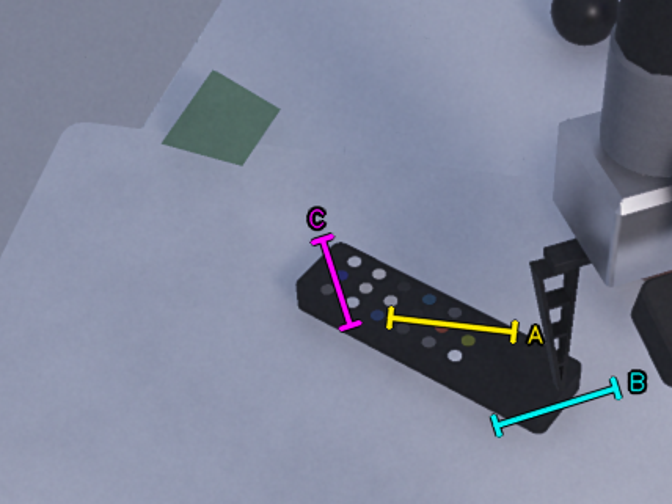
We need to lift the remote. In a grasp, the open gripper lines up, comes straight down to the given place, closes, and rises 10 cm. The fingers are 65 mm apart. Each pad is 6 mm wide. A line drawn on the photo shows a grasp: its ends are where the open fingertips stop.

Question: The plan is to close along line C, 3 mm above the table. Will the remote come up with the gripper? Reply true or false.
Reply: false
